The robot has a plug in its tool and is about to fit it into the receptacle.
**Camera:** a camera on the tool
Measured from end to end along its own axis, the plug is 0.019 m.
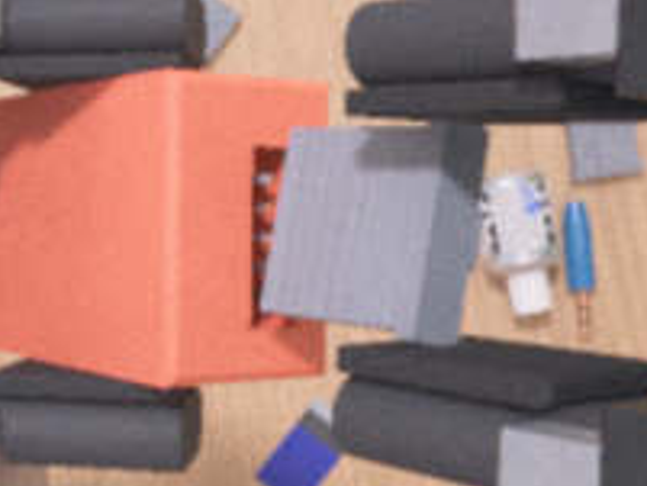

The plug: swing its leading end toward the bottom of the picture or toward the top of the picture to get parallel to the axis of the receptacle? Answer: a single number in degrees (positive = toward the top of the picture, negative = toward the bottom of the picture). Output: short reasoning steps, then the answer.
Leading end at (293, 223)
10 mm back along its center line: (370, 228)
If it were straight, that would be at (362, 224)
The difference has a component of 3.3 px toward the bottom of the picture
At about 10.89 px/mm, that's 3.3 / 10.89 = 0.3 mm
Its rear end leans asin(0.3 / 10) = 2° that way, so its leading end points toward the top of the picture
Answer: -2

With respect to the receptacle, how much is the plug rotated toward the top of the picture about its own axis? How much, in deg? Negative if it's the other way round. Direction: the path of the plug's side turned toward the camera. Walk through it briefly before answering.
Across its leading end, its midline runs from (278, 313) to (308, 134)
Matched to the receptacle, that would run from (290, 314) to (296, 132)
So it's rolled about 11° toward the top of the picture
Answer: 11

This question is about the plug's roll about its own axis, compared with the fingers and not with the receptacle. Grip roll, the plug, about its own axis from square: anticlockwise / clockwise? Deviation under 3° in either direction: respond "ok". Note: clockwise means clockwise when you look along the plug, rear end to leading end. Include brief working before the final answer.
Across its leading end, its midline runs from (278, 313) to (308, 134)
Square in the fingers, that would run from (290, 314) to (296, 132)
So it's rolled about 11° clockwise
Answer: clockwise

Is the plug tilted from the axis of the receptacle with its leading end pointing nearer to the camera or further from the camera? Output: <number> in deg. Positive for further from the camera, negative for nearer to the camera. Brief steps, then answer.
Leading end at (293, 223)
10 mm back along its center line: (370, 228)
If it were straight, that would be at (362, 224)
The difference has a component of 8.9 px further from the camera
At about 8.28 px/mm, that's 8.9 / 8.28 = 1.1 mm
Its rear end leans asin(1.1 / 10) = 6° that way, so its leading end points nearer to the camera
Answer: -6

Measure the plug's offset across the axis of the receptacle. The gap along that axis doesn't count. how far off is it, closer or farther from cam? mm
closer, 1.0 mm

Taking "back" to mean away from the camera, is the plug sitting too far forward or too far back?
too far forward

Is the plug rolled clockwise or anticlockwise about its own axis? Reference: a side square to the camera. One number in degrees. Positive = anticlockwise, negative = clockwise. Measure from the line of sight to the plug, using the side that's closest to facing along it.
-8
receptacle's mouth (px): (275, 237)
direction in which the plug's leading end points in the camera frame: [-0.59, -0.04, 0.81]

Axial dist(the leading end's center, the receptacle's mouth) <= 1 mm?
no
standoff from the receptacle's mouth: 4.1 mm
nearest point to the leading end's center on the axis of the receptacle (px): (301, 238)
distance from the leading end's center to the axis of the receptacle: 1.8 mm
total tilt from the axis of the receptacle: 6°
